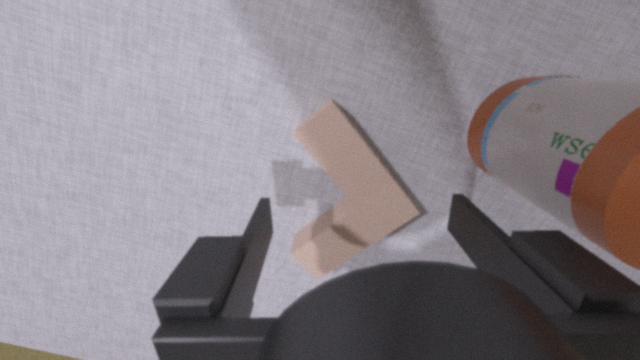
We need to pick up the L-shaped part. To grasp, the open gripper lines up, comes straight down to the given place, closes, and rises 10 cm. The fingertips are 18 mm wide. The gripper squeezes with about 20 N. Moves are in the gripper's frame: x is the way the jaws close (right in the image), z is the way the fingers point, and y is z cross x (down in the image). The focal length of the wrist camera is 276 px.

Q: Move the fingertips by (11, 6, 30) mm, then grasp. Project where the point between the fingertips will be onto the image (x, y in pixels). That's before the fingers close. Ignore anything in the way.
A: (371, 195)

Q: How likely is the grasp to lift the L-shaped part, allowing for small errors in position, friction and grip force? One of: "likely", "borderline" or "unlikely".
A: likely

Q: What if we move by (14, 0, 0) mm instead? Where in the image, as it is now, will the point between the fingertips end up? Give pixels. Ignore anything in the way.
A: (390, 211)
